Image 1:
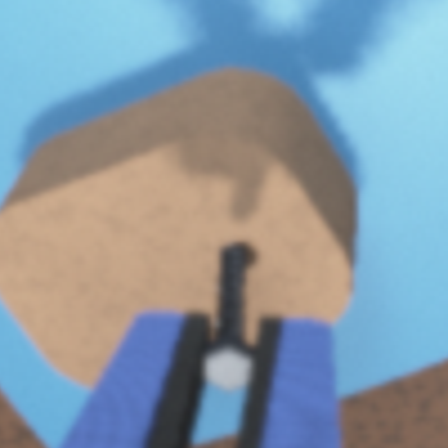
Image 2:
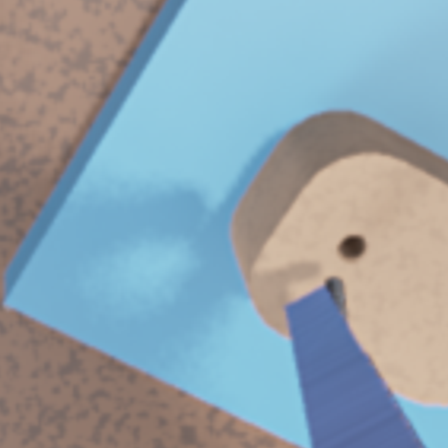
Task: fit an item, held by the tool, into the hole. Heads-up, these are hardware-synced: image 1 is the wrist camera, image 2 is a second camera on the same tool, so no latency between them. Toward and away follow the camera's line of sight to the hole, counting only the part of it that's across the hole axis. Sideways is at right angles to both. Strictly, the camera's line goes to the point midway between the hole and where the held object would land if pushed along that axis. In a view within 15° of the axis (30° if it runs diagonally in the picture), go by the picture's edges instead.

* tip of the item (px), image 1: (232, 254)
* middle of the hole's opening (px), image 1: (240, 257)
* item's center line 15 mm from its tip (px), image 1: (230, 314)
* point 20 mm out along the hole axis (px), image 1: (216, 355)
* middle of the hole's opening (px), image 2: (353, 248)
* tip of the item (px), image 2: (333, 284)
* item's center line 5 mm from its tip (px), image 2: (335, 300)
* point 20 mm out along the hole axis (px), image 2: (389, 313)
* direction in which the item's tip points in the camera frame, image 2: [0.18, -0.38, 0.91]
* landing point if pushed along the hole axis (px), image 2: (323, 264)
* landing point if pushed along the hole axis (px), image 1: (239, 224)

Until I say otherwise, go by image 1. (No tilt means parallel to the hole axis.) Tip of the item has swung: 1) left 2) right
1

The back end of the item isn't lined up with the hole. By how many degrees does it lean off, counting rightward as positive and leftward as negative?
+5°

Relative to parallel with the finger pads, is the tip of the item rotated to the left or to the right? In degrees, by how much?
7 degrees left

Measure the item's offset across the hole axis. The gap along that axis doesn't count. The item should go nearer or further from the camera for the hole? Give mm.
Further, 4.8 mm.

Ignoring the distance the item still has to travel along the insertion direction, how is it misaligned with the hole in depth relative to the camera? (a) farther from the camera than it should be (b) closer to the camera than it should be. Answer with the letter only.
b

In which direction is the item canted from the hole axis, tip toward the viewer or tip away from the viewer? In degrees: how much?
9 degrees away

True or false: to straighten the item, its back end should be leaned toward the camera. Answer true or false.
false

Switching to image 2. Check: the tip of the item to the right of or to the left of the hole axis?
left

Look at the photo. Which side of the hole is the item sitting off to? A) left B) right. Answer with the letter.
A
